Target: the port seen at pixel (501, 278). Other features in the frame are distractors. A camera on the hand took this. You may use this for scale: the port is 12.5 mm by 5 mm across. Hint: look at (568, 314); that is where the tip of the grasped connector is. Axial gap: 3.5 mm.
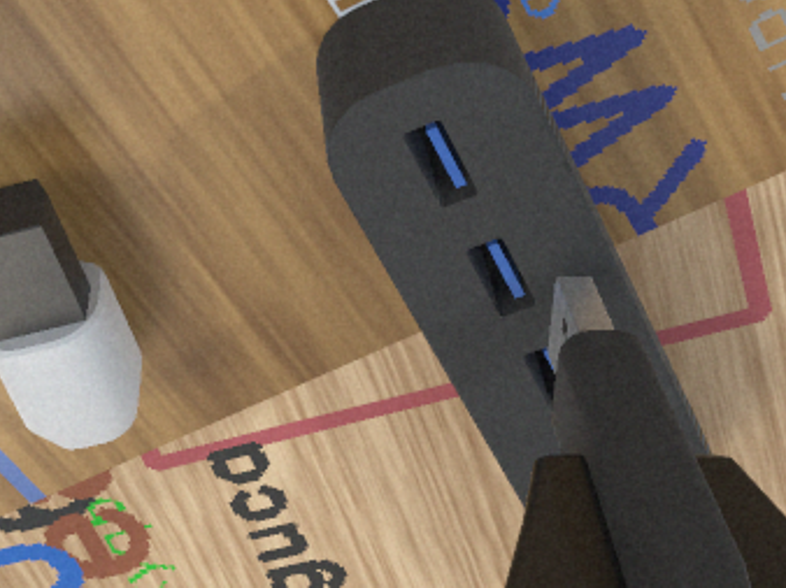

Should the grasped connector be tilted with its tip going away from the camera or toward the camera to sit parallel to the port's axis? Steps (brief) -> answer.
Tip at (568, 314)
30 mm back along its center line: (645, 507)
If it were straight, that would be at (641, 526)
The difference has a component of 16.5 px toward the camera
At about 6.54 px/mm, that's 16.5 / 6.54 = 2.5 mm
Its rear end leans asin(2.5 / 30) = 5° that way, so its tip points away from the camera
So: Toward
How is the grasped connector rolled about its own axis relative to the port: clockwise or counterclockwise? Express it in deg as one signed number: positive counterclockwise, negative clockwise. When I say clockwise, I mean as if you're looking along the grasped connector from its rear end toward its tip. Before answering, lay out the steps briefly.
Across its tip, its midline runs from (551, 314) to (586, 314)
Matched to the port, that would run from (552, 321) to (585, 307)
So it's rolled about 27° clockwise
So: -27
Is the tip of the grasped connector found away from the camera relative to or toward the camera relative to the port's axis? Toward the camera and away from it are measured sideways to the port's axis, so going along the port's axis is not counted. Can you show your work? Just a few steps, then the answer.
Tip at (568, 314), port at (501, 278)
Gap along the axis ≈ 3.5 mm
Pushed straight in, it lands at (562, 294)
Its miss has a component of 31.4 px away from the camera
Scale that way ≈ 5.93 px/mm
Offset = 31.4 / 5.93 = 5.3 mm
So: Away
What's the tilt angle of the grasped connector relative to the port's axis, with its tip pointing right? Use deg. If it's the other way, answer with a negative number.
-2
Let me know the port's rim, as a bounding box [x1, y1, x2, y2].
[464, 236, 537, 317]
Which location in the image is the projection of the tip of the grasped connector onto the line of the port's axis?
(506, 297)
